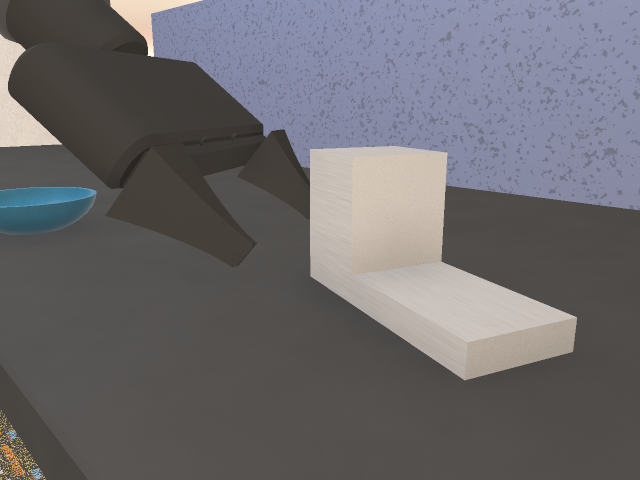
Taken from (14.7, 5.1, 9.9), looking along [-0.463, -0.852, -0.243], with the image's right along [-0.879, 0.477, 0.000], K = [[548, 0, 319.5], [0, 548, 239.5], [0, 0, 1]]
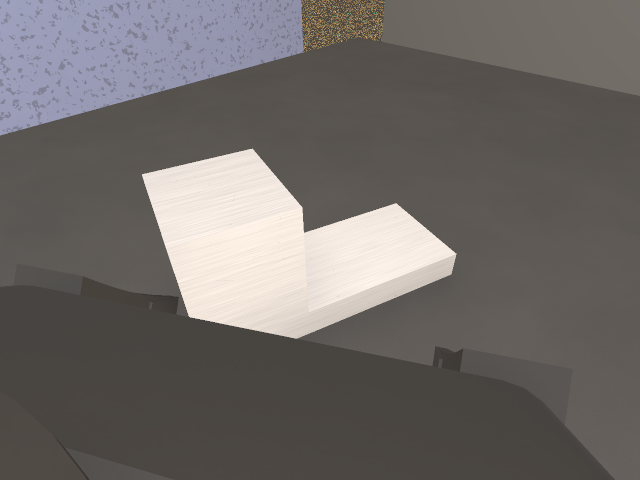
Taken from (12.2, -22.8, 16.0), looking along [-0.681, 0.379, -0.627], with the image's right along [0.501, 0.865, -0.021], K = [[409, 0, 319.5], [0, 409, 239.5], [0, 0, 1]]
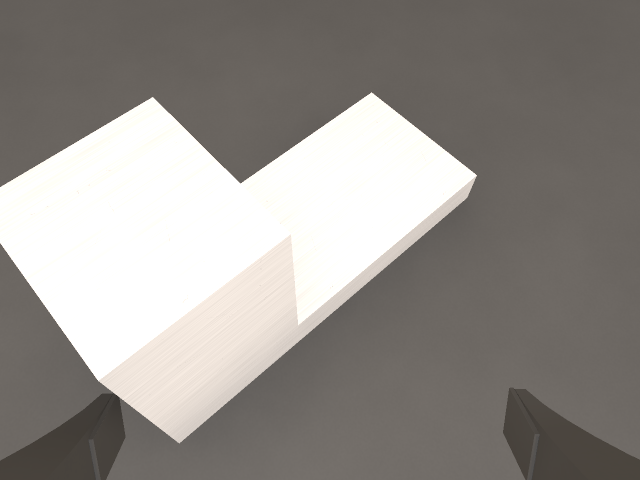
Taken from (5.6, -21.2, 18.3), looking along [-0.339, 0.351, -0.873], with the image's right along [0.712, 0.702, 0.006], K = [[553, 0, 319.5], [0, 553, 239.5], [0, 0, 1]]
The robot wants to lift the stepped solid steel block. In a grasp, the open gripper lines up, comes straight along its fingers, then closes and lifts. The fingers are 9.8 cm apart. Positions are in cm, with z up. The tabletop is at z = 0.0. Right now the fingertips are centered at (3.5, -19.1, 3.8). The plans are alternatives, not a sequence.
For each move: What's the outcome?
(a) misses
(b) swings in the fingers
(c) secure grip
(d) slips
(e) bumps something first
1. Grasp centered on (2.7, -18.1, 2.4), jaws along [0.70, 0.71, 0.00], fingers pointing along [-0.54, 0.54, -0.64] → e
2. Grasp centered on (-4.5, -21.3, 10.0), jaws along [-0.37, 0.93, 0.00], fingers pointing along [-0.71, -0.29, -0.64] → a
